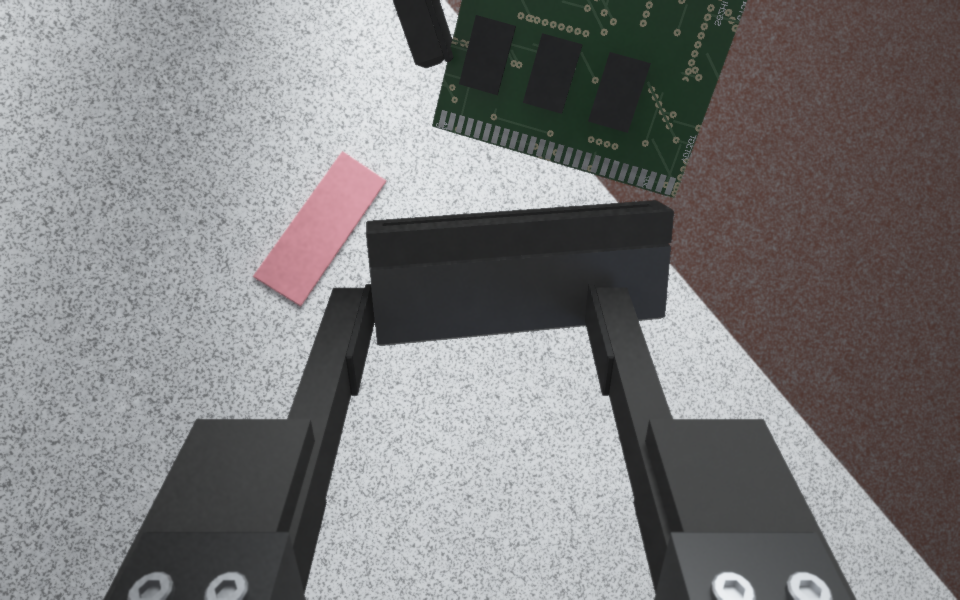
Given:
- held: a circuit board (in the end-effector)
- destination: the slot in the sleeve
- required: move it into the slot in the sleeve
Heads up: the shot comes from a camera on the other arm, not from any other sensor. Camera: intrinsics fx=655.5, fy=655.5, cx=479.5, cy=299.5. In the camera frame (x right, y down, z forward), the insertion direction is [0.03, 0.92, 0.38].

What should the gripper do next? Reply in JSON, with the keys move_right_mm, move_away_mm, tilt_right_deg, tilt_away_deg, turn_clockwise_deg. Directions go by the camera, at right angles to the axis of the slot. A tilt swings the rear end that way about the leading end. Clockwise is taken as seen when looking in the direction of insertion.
{"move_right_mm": -6.2, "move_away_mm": -14.9, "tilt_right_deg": -17, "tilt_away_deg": -5, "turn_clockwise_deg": -20}
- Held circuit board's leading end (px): [551, 161]
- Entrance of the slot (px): [520, 214]
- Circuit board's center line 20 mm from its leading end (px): [580, 65]
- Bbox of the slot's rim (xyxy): [384, 204, 650, 225]
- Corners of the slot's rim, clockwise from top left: [384, 223], [646, 204], [650, 206], [384, 225]
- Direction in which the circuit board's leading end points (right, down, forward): [-0.26, 0.91, 0.32]
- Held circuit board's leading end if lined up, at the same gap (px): [520, 176]
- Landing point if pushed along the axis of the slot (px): [550, 196]
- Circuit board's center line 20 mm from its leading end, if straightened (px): [552, 61]
